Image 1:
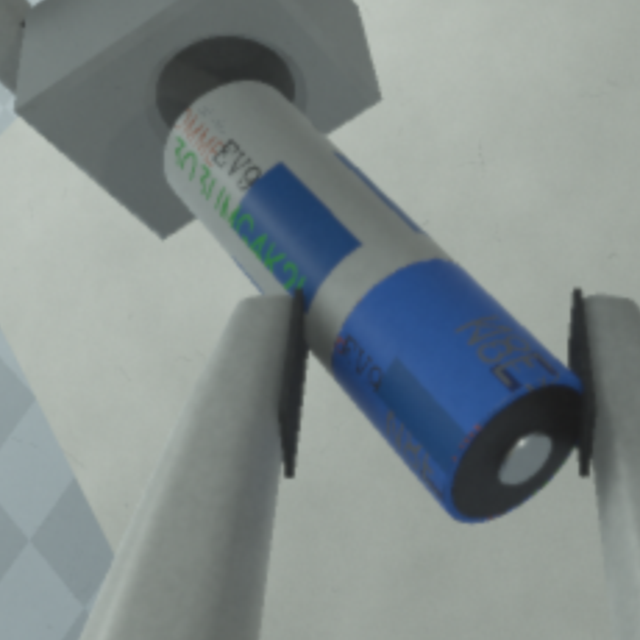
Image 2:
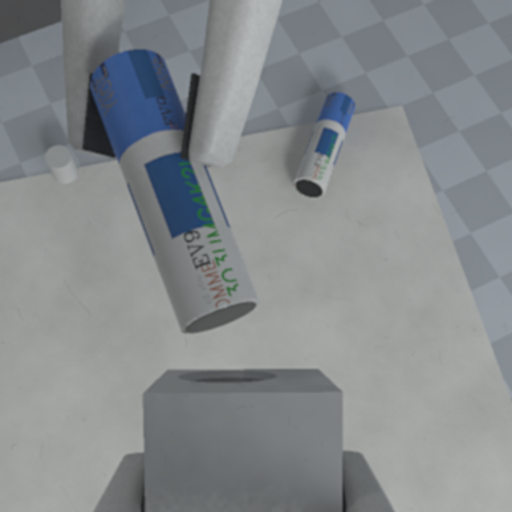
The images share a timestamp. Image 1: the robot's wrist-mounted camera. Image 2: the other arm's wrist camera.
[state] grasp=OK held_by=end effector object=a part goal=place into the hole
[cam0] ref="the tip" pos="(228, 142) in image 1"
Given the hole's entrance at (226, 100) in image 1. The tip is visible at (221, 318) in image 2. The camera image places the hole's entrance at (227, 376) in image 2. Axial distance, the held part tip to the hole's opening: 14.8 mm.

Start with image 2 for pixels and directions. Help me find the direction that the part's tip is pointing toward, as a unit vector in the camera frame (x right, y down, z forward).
[0.36, 0.92, -0.13]
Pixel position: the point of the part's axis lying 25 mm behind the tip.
(186, 228)
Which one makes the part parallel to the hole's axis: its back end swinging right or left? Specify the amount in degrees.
Right, 20.0°
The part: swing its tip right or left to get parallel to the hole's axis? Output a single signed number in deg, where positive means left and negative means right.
20.0
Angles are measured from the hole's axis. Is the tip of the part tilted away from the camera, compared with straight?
No
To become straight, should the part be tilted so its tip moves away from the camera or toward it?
It should be tilted so its tip moves away from the camera.
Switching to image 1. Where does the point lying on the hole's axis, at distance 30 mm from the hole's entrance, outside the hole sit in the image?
(237, 223)
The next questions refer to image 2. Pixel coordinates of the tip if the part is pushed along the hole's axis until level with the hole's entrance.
(221, 377)
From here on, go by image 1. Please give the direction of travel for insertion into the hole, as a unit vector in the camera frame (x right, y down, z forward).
[-0.20, -0.58, 0.79]
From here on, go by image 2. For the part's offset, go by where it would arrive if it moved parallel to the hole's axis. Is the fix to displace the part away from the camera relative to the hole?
Yes
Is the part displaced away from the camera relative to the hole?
No
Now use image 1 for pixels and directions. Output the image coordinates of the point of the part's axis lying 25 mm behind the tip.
(315, 234)
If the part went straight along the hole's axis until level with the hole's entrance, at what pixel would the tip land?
(223, 85)
